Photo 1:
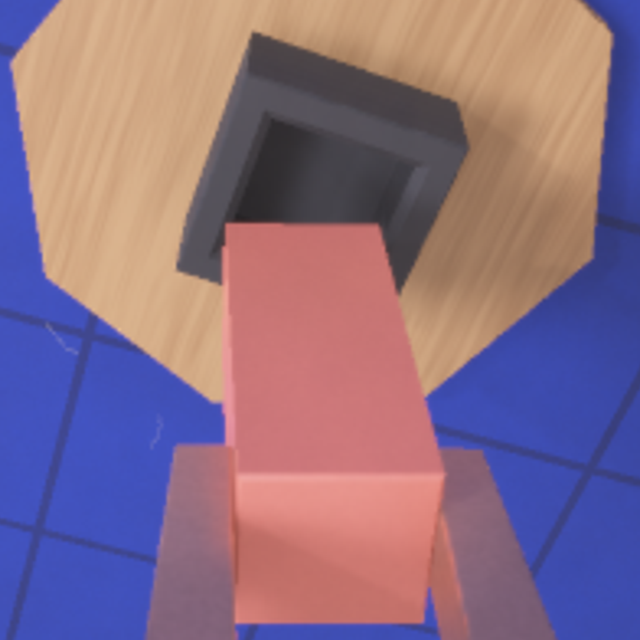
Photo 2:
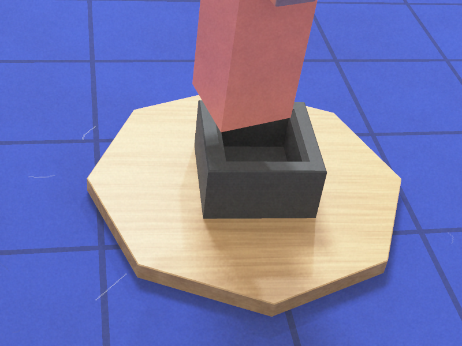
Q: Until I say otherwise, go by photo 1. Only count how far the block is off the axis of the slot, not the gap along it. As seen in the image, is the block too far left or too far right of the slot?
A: Too far left
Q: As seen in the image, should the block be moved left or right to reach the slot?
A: Right
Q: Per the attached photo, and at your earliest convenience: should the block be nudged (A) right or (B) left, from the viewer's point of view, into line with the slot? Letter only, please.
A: A
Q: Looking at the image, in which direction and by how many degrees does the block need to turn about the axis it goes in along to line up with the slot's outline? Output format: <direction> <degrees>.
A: clockwise 17
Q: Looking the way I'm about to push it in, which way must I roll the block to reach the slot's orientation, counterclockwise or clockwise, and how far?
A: Clockwise, 17°.
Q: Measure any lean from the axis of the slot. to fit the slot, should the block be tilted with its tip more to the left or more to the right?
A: right
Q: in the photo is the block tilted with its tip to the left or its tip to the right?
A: left
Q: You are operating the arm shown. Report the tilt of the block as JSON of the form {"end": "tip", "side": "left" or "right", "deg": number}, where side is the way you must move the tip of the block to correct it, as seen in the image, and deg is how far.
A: {"end": "tip", "side": "right", "deg": 5}
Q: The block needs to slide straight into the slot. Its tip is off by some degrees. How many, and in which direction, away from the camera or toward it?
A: 2 degrees, toward the camera.
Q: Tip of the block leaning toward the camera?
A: Yes
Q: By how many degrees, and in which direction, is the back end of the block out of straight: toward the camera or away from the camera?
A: 2°, away from the camera
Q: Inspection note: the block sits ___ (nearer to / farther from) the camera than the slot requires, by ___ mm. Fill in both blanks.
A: Farther from, 6.2 mm
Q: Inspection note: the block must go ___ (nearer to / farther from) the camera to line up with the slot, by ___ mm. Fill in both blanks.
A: Nearer to, 6.2 mm
